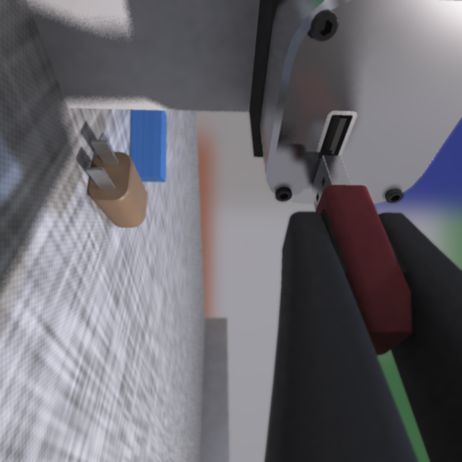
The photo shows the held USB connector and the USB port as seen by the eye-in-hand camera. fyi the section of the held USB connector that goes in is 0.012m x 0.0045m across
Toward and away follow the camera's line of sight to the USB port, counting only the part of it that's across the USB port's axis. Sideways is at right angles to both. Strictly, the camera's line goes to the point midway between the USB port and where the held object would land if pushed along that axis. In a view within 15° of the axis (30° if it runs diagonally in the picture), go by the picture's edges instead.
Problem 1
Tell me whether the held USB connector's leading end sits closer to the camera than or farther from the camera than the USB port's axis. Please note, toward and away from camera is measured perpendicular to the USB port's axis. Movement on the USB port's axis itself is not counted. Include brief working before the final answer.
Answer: Tip at [324, 174], USB port at [334, 139]
Gap along the axis ≈ 1.0 mm
Pushed straight in, it lands at [323, 171]
Its miss has a component of 26.5 px farther from the camera
Scale that way ≈ 3.09 px/mm
Offset = 26.5 / 3.09 = 8.6 mm
So: farther
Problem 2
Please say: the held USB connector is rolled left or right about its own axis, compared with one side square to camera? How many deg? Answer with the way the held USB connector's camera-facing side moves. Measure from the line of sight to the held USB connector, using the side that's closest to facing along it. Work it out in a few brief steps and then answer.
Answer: Across its tip, its midline runs from [315, 173] to [333, 174]
Square to the camera, that would run from [315, 177] to [333, 171]
So it's rolled about 28° right
So: 28 degrees right
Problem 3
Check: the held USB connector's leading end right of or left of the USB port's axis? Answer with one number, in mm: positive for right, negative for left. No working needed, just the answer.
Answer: -4.5
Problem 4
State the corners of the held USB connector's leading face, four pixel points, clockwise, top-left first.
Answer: [322, 154], [341, 155], [326, 191], [310, 191]
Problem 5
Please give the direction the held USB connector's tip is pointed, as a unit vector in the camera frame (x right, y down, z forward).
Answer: [-0.02, -0.79, 0.62]
